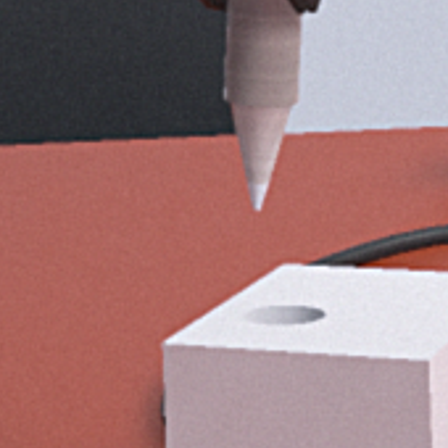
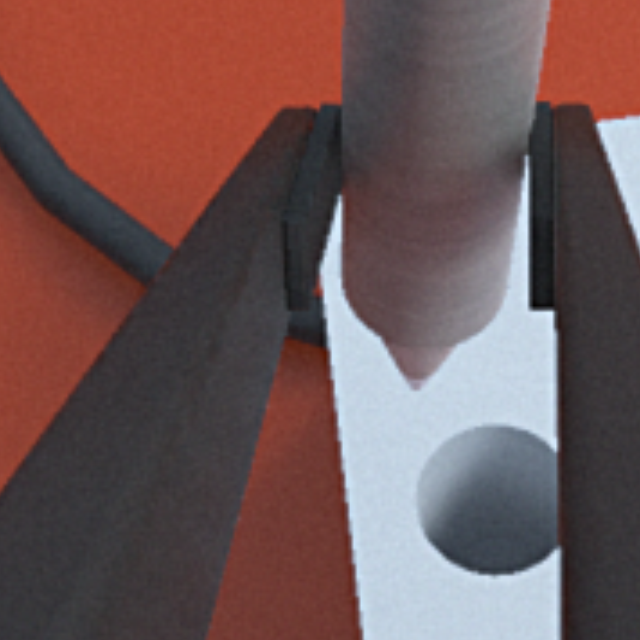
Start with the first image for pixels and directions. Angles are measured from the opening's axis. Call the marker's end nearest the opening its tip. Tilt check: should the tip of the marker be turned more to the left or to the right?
right

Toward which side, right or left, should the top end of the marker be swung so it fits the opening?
left

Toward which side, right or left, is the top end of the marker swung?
right

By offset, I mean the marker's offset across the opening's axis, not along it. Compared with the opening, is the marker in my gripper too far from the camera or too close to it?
It's too far from the camera.

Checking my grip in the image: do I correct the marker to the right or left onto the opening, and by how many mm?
Right, 4 mm

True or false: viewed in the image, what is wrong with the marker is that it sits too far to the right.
False

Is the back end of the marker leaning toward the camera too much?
Yes

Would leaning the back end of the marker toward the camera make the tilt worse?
Yes
